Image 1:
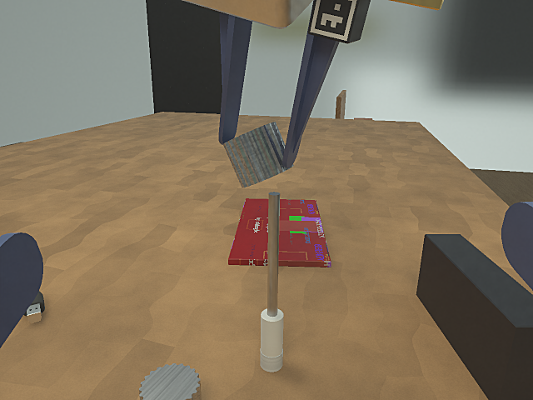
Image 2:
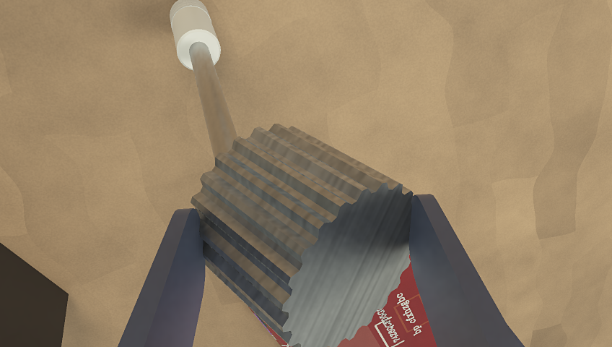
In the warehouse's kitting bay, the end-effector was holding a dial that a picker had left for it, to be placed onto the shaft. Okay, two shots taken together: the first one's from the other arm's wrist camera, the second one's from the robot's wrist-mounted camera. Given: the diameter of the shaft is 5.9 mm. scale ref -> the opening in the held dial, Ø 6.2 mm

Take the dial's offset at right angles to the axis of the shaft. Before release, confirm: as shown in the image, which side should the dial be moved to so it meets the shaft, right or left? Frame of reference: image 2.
Left
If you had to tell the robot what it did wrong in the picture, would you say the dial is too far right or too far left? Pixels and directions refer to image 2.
I'd say it's too far right.
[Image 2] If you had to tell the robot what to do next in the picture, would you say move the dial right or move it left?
I'd say move it left.
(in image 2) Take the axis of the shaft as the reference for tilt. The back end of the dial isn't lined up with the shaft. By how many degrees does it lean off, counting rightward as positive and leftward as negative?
+26°
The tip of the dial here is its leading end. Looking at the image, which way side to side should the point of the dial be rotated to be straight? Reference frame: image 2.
Right
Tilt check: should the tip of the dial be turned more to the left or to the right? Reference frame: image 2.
right
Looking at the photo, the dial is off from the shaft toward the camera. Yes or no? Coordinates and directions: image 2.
Yes
